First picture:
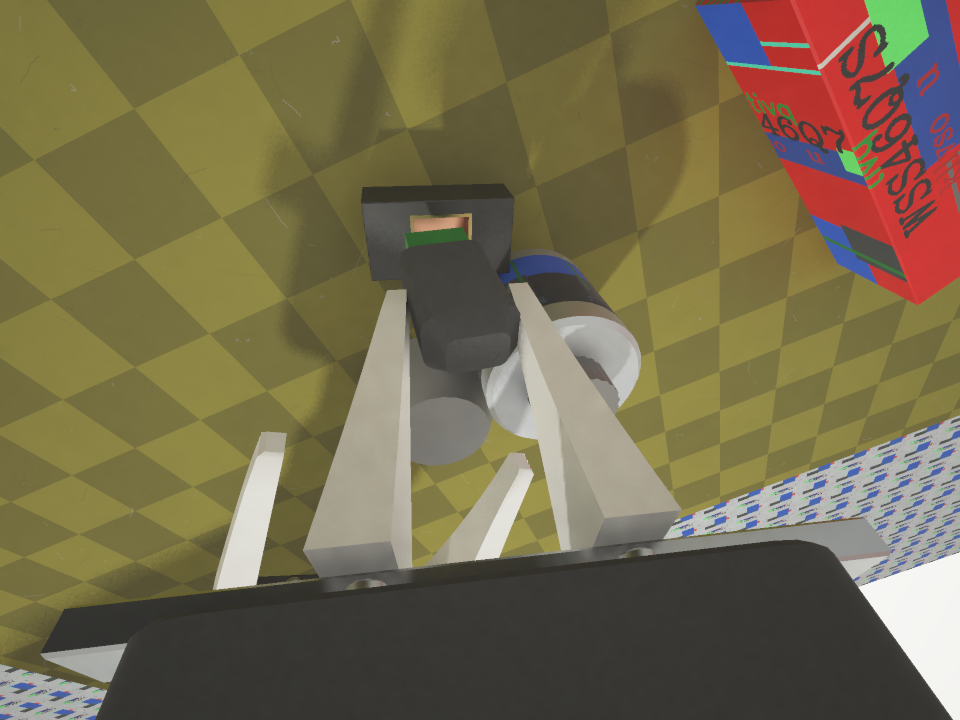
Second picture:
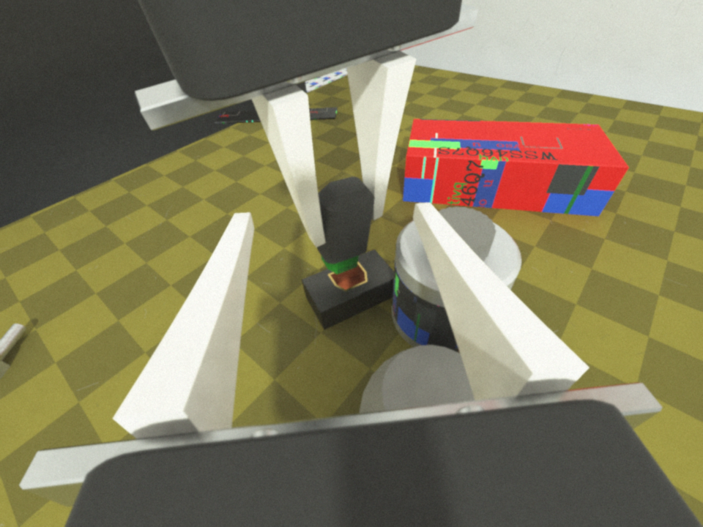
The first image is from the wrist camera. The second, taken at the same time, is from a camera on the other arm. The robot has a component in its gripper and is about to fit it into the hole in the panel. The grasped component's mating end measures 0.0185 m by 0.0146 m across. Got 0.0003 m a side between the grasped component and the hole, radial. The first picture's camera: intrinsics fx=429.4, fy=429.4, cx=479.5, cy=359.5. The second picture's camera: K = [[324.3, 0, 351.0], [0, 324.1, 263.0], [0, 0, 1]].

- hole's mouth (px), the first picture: [442, 239]
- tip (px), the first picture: [434, 250]
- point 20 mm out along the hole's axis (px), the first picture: [448, 263]
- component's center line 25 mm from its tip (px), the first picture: [452, 292]
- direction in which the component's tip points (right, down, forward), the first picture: [-0.28, -0.66, 0.70]
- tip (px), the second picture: [341, 262]
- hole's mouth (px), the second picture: [349, 276]
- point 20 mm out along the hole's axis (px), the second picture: [347, 253]
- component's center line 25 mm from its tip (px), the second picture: [343, 229]
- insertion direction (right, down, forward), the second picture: [0.06, 0.69, 0.72]
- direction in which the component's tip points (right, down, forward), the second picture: [-0.07, 0.67, 0.74]
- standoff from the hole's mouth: 13.4 mm
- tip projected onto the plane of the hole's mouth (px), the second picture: [342, 277]
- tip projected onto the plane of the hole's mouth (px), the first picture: [431, 235]

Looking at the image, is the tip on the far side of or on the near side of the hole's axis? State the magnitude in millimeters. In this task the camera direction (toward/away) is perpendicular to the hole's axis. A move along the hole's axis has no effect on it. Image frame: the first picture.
2.4 mm to the near side

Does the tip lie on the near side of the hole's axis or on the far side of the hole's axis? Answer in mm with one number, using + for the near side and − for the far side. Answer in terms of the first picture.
2.4

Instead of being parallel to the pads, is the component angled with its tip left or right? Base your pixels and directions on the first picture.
left

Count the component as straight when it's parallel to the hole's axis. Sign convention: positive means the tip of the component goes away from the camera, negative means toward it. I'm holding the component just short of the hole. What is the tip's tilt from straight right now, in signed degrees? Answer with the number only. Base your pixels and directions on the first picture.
-6

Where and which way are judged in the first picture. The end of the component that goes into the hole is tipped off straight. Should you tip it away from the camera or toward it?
away

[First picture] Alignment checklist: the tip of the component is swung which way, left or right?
left

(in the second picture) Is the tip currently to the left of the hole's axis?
yes

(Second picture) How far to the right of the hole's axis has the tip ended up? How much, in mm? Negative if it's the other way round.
-4.1

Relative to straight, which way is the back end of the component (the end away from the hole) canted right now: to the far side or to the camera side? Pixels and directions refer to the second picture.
Camera side

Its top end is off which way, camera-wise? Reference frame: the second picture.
Toward the camera.
